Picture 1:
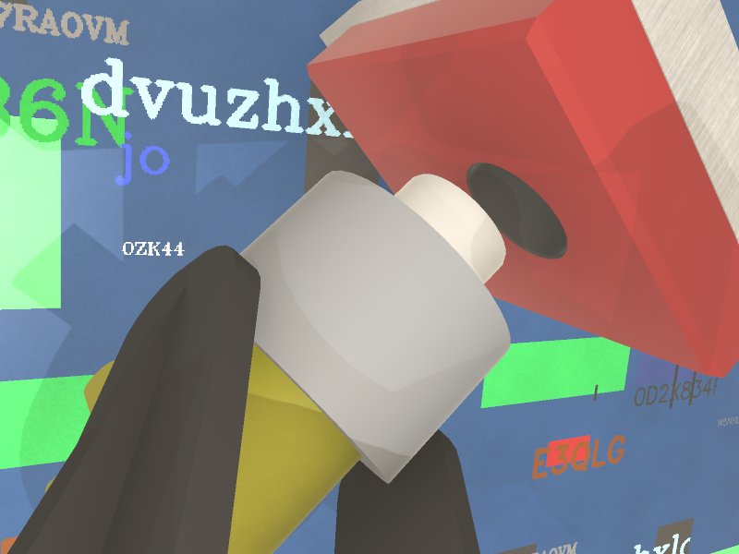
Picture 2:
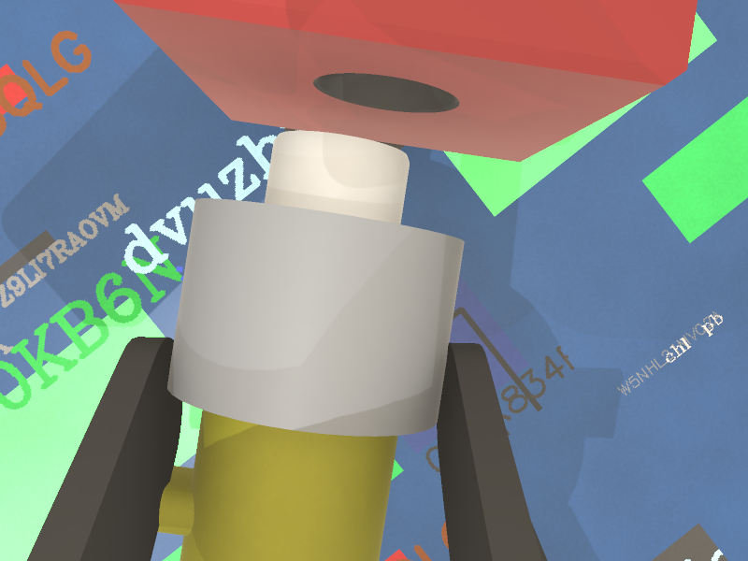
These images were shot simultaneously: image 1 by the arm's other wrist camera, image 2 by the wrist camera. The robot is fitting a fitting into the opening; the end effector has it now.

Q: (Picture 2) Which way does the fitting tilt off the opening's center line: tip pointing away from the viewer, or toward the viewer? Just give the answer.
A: Away
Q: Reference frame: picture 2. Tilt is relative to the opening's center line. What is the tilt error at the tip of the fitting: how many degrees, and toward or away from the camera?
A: 2° away from the camera
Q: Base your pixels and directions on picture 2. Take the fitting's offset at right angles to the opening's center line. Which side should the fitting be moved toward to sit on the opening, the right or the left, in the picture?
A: right
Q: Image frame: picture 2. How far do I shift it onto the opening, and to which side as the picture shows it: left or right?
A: 5.8 mm to the right
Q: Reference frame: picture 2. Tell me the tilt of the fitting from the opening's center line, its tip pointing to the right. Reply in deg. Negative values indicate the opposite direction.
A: 1
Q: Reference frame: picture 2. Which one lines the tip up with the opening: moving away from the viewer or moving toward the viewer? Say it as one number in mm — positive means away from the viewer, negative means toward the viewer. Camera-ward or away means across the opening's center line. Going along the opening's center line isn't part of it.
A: -2.6
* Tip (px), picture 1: (458, 219)
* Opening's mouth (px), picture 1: (514, 212)
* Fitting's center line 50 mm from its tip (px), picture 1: (256, 423)
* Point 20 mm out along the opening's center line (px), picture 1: (441, 286)
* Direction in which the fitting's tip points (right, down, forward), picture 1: [0.69, -0.68, 0.25]
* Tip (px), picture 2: (343, 147)
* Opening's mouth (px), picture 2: (386, 94)
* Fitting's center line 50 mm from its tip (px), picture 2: (297, 446)
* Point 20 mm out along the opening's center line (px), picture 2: (369, 217)
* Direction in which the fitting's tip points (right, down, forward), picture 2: [0.15, -0.99, 0.00]
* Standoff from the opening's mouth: 9.0 mm
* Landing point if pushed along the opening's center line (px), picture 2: (350, 92)
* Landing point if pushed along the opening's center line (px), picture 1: (491, 187)
